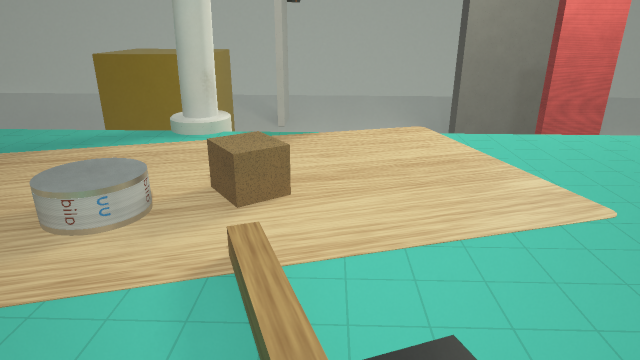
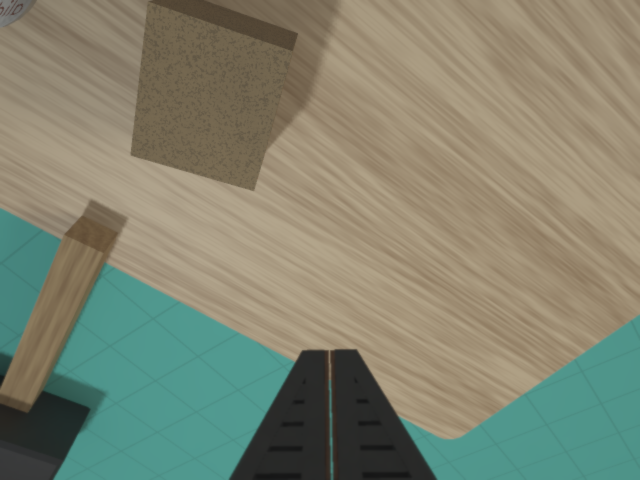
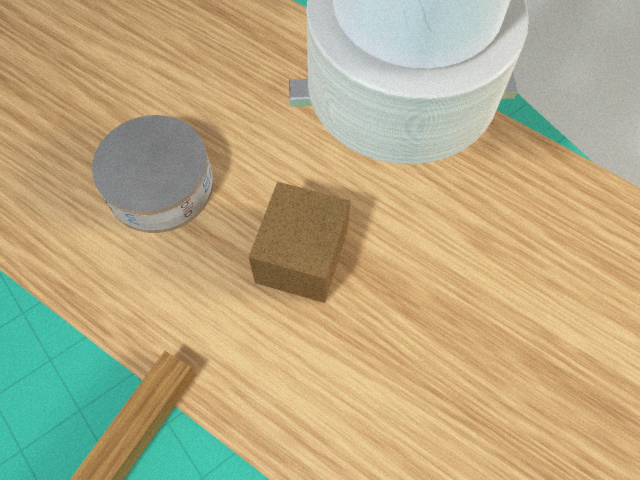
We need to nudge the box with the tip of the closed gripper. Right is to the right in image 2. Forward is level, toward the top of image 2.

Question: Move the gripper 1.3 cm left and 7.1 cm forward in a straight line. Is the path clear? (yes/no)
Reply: yes
